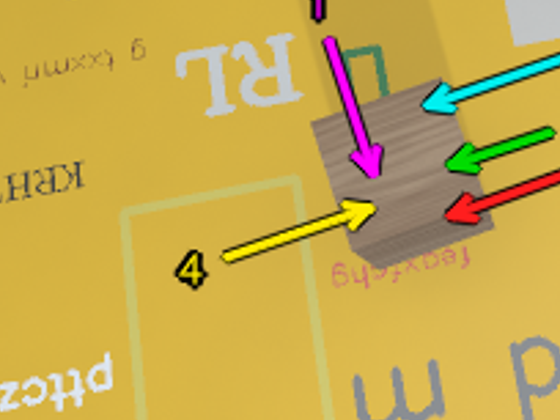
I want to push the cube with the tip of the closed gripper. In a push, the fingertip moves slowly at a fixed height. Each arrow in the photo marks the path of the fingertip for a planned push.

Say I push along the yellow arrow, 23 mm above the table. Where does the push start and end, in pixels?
From [226, 257] to [369, 208]

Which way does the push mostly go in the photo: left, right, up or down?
right

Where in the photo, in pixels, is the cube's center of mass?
[408, 178]

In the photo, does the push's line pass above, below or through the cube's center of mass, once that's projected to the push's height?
Below it

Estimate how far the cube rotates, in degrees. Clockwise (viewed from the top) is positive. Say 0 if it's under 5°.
-17
